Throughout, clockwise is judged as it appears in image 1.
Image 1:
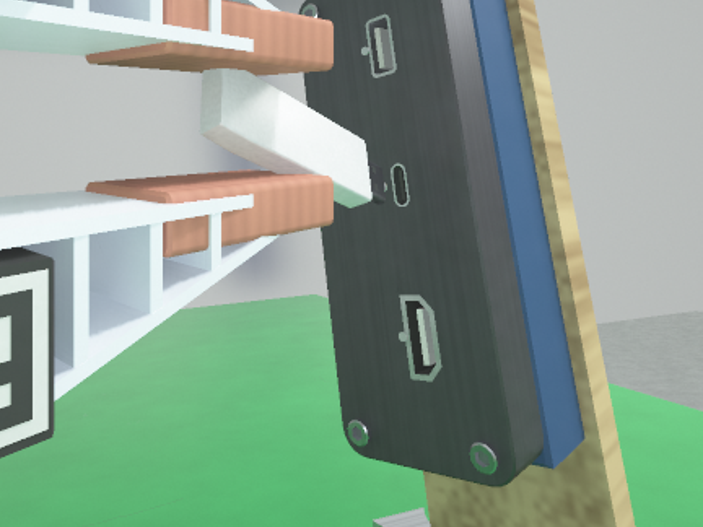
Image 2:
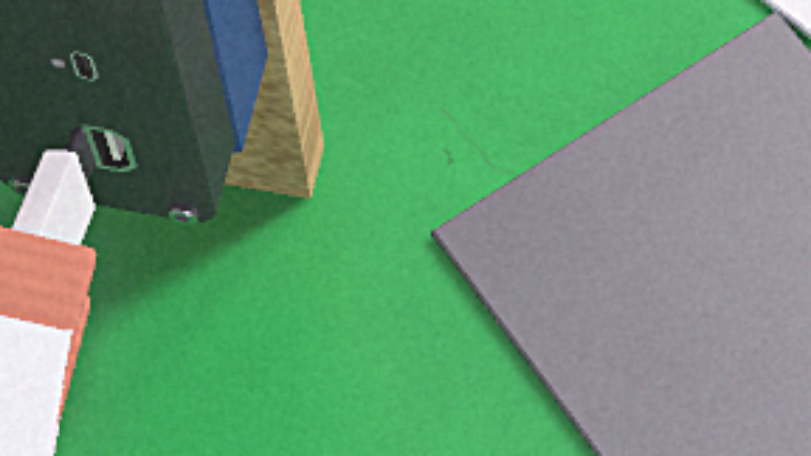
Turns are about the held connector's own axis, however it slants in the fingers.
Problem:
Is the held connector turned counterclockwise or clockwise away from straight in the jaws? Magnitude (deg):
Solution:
counterclockwise, 24 degrees

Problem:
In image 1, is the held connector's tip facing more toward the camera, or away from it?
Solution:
away
